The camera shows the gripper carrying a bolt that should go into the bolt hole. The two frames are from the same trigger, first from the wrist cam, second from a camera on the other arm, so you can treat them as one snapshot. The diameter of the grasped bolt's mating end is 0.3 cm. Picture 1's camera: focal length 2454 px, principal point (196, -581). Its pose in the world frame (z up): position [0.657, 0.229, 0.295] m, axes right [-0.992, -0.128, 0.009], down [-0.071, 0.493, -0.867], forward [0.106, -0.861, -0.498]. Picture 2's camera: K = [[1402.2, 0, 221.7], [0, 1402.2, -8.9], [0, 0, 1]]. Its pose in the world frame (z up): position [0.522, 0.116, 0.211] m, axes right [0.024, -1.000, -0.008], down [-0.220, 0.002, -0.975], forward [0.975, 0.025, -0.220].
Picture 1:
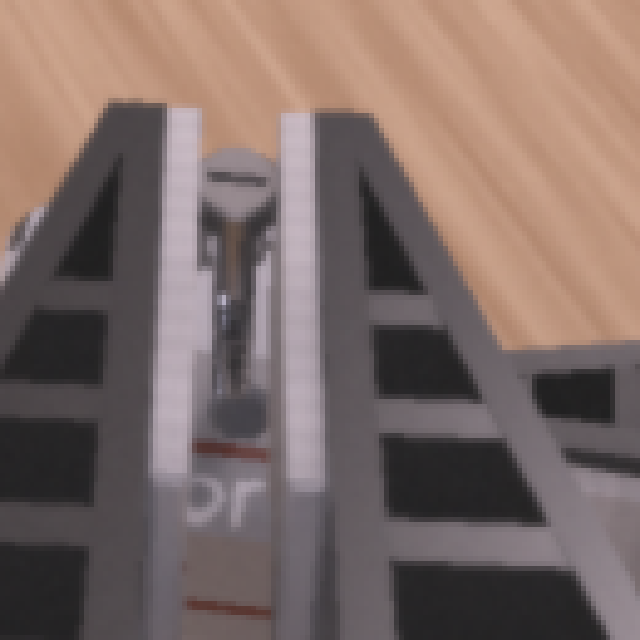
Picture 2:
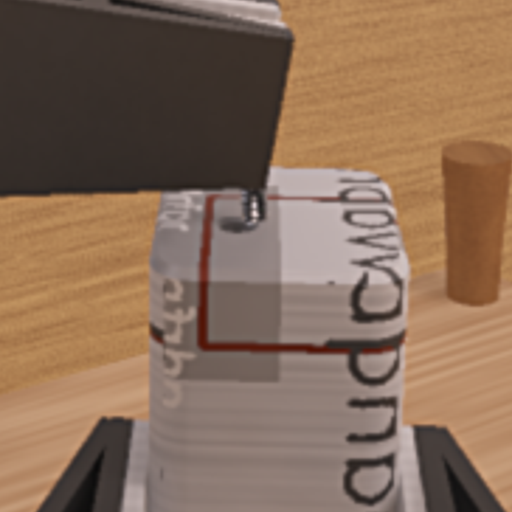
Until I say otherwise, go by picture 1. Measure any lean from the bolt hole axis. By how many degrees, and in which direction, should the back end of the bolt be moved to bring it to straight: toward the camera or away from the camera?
5°, away from the camera
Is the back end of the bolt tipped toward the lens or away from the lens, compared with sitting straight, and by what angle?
Toward the lens, 5°
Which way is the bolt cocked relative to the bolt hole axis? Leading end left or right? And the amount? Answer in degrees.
0 degrees
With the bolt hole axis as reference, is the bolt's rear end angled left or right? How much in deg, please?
0 degrees
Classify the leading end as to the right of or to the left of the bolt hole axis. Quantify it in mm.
0.8 mm left
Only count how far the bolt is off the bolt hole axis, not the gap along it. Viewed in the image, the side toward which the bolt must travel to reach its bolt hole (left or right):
Right
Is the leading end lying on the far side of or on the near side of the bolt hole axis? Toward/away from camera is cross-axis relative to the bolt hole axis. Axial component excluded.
Far side
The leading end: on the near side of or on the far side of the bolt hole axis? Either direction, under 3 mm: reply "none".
none
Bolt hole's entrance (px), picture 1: (242, 412)
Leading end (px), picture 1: (232, 383)
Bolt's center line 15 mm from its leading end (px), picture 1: (235, 244)
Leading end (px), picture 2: (255, 219)
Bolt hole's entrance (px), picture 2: (236, 224)
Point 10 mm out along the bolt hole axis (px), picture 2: (238, 137)
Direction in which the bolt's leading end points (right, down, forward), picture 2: [0.08, 0.97, 0.22]
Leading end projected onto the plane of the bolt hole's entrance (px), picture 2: (255, 221)
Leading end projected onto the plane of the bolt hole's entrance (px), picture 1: (232, 386)
